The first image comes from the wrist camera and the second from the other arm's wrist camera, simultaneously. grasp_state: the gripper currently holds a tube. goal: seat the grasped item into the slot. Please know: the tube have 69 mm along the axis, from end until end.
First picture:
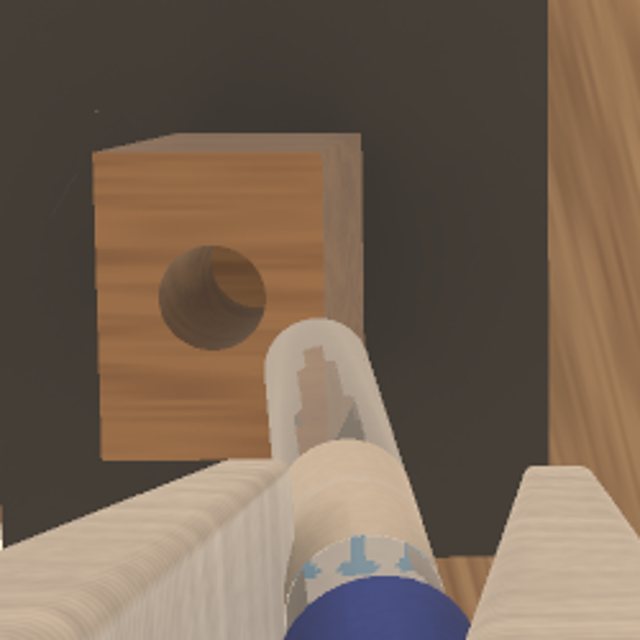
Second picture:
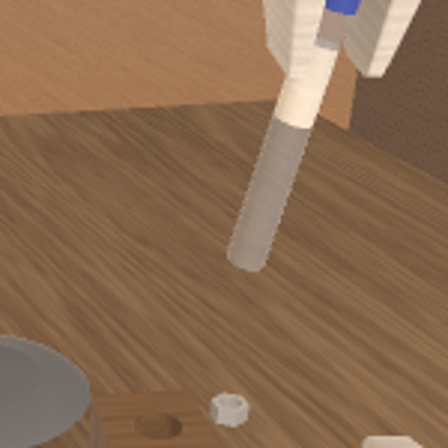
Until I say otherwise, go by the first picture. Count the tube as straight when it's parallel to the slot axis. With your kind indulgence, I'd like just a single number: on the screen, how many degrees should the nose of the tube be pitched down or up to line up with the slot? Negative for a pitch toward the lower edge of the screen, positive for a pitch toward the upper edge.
-4.6°

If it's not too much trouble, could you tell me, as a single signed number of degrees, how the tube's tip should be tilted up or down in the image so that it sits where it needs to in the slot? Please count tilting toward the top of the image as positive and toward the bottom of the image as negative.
-4.6°

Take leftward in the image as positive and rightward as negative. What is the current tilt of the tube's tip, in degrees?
9.6°

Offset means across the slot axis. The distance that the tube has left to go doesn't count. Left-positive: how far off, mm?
-15.5 mm

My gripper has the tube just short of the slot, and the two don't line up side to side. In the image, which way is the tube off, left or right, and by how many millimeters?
Right, 15.5 mm

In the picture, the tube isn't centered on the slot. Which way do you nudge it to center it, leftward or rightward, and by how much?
Leftward, 15.5 mm
